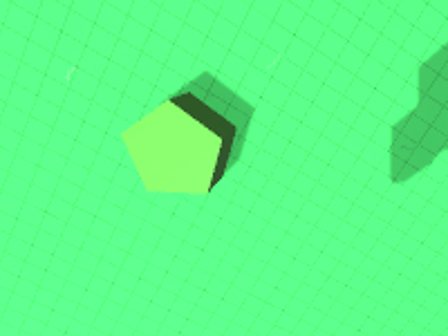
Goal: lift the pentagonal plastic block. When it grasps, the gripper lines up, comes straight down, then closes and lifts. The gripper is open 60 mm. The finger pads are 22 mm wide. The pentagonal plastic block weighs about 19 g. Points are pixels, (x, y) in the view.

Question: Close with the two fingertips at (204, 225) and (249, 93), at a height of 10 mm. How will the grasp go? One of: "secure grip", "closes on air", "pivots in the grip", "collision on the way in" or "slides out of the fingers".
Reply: secure grip
